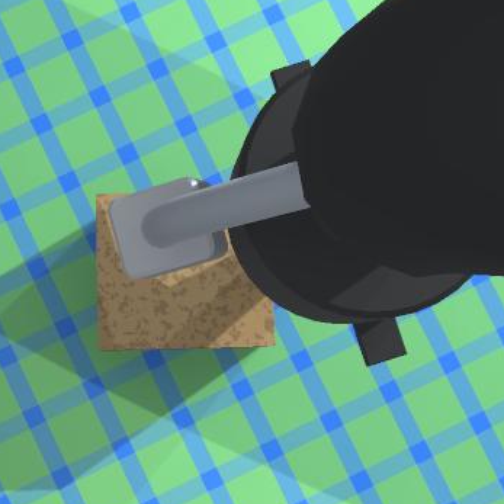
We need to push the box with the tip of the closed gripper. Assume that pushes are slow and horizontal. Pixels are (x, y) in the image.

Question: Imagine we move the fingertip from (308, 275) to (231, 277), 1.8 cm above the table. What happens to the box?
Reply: It slides along with almost no turn.

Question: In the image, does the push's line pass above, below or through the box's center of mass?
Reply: Through it

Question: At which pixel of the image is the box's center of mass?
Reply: (182, 275)
